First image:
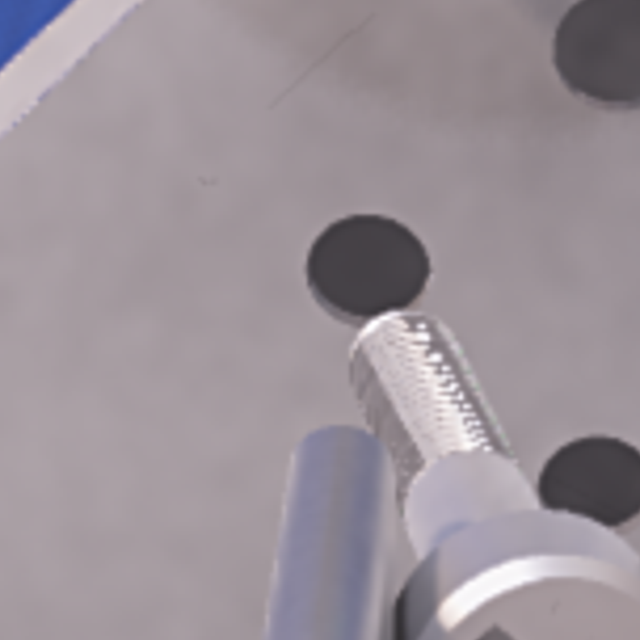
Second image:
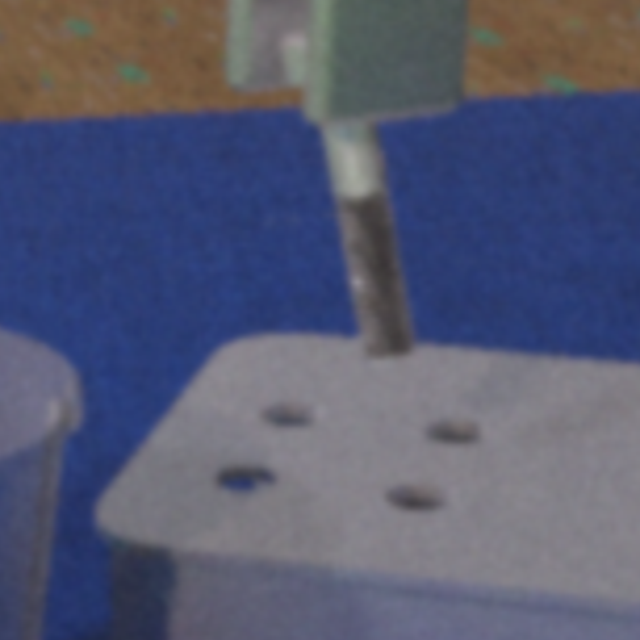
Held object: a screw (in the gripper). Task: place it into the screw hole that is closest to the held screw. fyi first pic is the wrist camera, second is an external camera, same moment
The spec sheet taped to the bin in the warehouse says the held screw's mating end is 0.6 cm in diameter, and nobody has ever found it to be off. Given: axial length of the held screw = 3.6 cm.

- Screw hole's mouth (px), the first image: (368, 271)
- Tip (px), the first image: (404, 362)
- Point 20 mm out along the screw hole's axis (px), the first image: (347, 431)
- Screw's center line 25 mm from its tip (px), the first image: (496, 573)
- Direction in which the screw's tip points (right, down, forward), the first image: [-0.20, -0.38, 0.90]
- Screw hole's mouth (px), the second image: (418, 497)
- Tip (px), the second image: (390, 356)
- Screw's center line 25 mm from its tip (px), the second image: (350, 129)
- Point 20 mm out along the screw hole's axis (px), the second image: (418, 322)
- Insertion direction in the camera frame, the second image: [0.04, 0.97, 0.26]
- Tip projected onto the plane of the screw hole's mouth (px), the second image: (390, 492)
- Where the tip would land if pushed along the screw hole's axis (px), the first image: (415, 243)
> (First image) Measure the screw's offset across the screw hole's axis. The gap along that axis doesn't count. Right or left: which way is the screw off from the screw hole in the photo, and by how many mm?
Right, 2.4 mm
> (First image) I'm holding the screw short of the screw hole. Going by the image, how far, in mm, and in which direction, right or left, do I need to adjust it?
2.4 mm, left
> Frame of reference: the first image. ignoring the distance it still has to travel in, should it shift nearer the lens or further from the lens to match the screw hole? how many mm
further from the lens, 2.1 mm
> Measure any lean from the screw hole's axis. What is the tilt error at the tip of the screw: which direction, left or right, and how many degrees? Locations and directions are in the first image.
Left, 11°
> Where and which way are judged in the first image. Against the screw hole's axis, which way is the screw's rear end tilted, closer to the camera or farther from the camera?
Closer
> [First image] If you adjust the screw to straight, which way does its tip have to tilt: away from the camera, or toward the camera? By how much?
Toward the camera, 5 degrees
